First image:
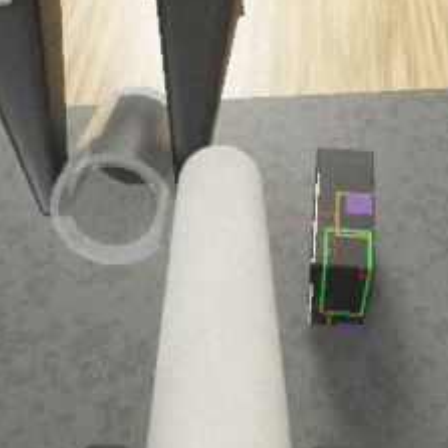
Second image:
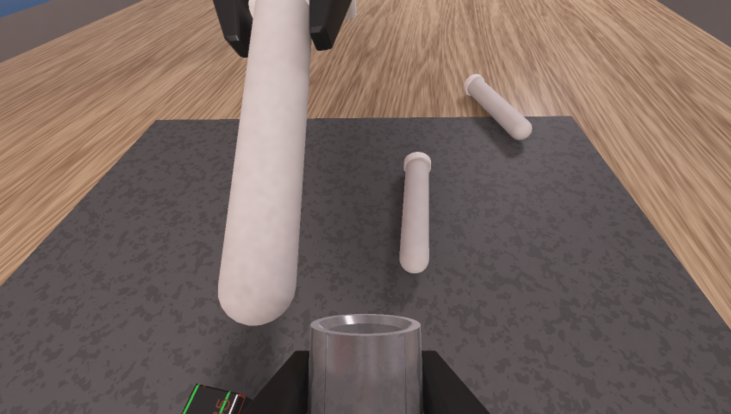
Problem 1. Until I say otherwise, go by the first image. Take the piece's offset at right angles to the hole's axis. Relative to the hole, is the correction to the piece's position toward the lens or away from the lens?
Away from the lens

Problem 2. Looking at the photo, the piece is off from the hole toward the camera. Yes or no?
Yes

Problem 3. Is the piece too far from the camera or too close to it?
Too close to the camera, by 15.7 mm.

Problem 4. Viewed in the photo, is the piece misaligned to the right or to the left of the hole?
Right

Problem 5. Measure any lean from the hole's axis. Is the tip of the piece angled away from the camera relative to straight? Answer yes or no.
no
